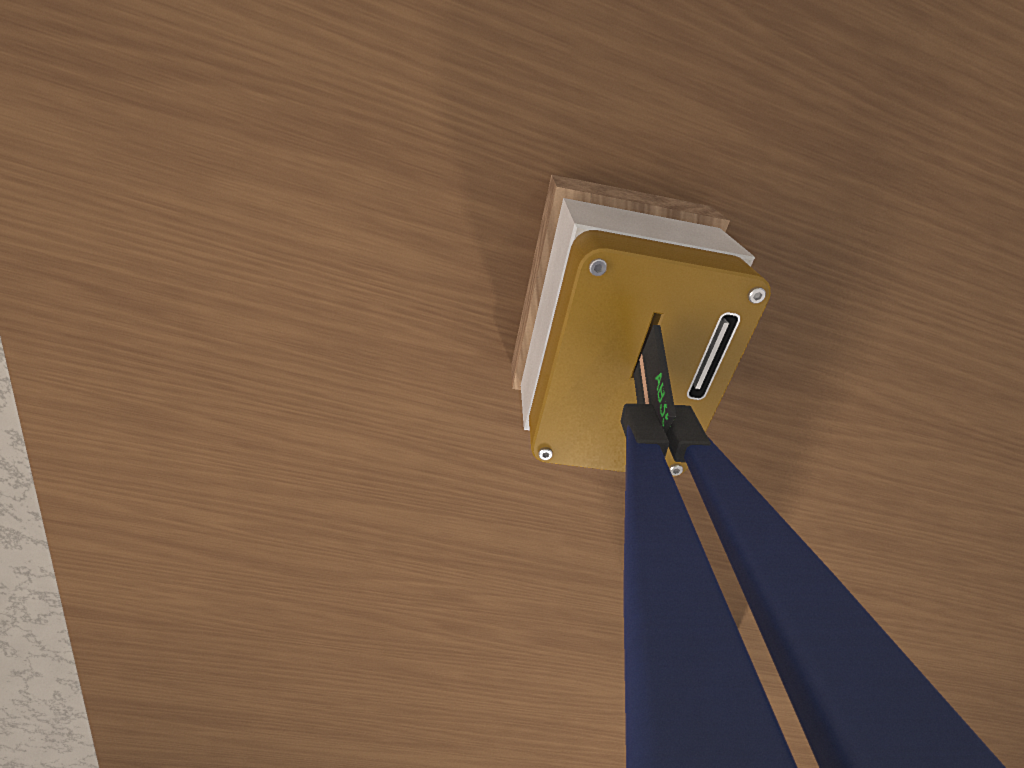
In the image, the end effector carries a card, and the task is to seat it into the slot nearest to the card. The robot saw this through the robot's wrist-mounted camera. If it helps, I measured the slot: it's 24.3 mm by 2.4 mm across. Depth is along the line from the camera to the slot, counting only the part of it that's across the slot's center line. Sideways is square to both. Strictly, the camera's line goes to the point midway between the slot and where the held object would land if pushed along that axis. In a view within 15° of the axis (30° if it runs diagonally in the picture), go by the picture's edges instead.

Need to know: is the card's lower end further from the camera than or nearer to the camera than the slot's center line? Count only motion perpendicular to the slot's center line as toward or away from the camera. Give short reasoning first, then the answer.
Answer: Leading end at (646, 351), slot at (646, 348)
Gap along the axis ≈ 7.6 mm
Pushed straight in, it lands at (640, 339)
Its miss has a component of 10.1 px nearer to the camera
Scale that way ≈ 2.62 px/mm
Offset = 10.1 / 2.62 = 3.9 mm
Answer: Nearer

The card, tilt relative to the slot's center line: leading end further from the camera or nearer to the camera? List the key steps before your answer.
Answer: Leading end at (646, 351)
20 mm back along its center line: (653, 404)
If it were straight, that would be at (663, 385)
The difference has a component of 15.7 px further from the camera
At about 2.82 px/mm, that's 15.7 / 2.82 = 5.6 mm
Its rear end leans asin(5.6 / 20) = 16° that way, so its leading end points nearer to the camera
Answer: Nearer

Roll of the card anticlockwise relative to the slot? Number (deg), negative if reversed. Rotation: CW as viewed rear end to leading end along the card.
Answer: 7

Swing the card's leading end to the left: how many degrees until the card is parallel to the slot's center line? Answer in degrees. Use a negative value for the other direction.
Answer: 13
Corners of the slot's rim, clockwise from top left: (654, 313), (662, 314), (638, 379), (631, 378)
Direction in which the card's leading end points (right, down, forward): [0.03, -0.81, 0.59]
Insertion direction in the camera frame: [-0.04, -0.55, 0.84]
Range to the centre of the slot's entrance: 17.7 cm
